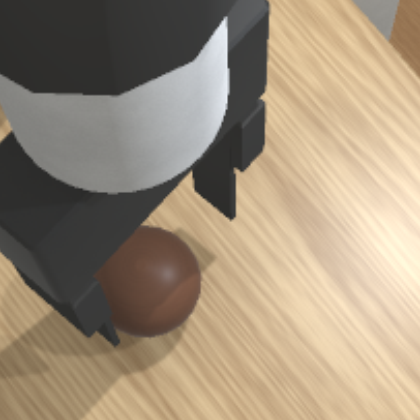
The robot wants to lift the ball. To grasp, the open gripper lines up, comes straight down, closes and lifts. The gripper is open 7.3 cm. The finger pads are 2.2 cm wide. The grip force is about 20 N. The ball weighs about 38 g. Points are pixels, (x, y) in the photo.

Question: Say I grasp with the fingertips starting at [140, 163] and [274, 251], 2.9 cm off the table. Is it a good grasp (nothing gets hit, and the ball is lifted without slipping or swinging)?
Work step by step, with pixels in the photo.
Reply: Way in: clear.
Between the pads: nothing. They close 0.8 cm to the side of it.
Answer: No
